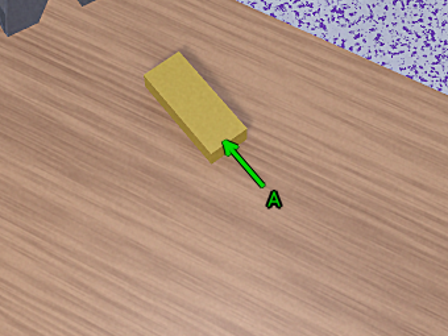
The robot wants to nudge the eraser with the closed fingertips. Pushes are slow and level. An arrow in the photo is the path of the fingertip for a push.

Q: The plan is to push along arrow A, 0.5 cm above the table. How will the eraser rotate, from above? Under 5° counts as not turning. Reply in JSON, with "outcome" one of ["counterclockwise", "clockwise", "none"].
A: {"outcome": "none"}
